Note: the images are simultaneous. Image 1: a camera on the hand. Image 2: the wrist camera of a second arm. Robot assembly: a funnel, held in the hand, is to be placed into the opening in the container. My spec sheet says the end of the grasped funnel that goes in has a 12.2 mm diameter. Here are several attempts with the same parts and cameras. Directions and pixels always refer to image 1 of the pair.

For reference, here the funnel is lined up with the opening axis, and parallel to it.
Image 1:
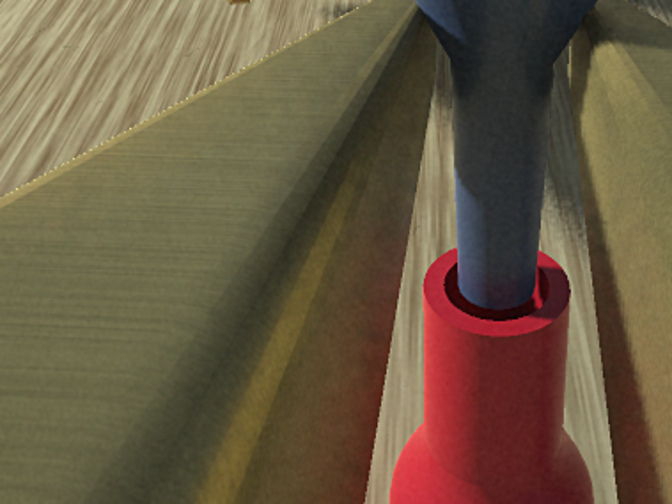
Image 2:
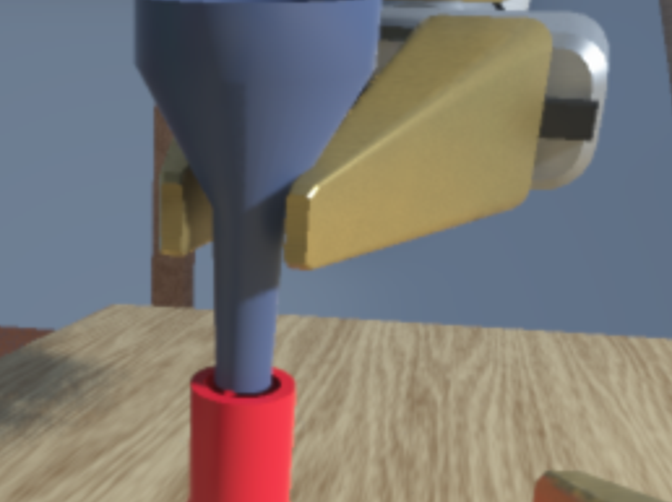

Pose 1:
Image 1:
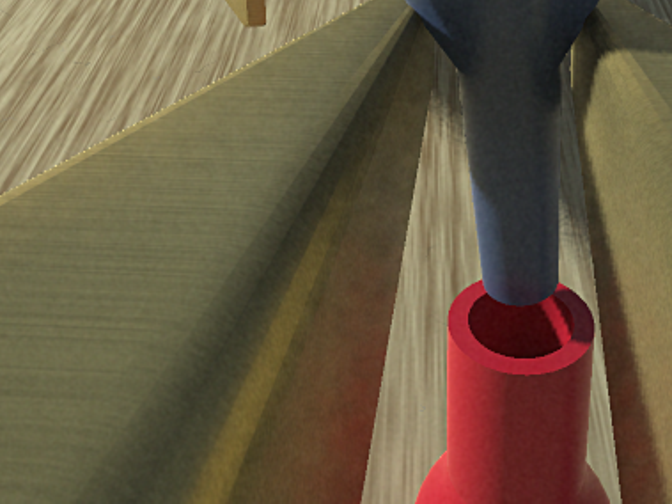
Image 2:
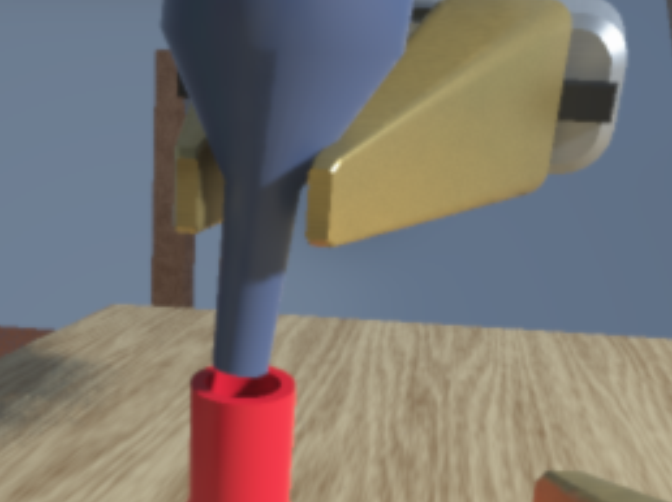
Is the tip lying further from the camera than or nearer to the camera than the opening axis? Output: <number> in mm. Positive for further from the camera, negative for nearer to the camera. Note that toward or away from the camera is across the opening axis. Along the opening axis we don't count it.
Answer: 2.7
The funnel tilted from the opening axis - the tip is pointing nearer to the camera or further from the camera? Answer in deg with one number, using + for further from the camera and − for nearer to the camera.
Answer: 3
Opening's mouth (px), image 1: [520, 320]
